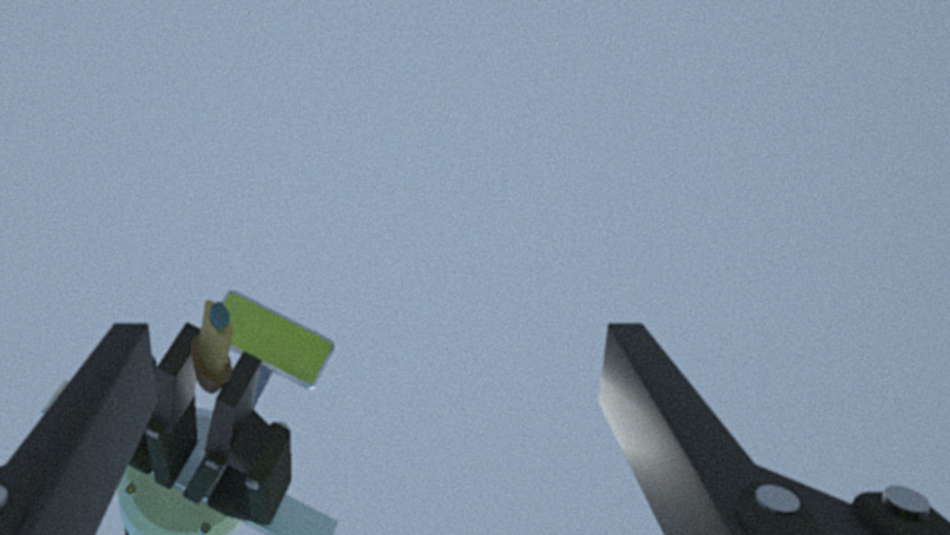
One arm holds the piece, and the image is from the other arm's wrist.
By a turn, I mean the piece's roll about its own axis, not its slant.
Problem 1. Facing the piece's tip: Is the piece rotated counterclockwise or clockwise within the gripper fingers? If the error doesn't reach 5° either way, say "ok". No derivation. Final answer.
Clockwise

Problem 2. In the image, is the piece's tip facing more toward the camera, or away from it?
Toward

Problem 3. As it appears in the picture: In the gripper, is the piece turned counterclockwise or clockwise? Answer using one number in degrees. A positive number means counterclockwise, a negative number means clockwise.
-30.8

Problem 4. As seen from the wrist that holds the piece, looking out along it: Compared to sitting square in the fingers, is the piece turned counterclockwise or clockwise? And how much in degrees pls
Counterclockwise, 30.8°

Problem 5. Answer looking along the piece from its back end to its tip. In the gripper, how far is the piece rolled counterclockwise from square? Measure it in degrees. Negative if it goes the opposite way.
30.8
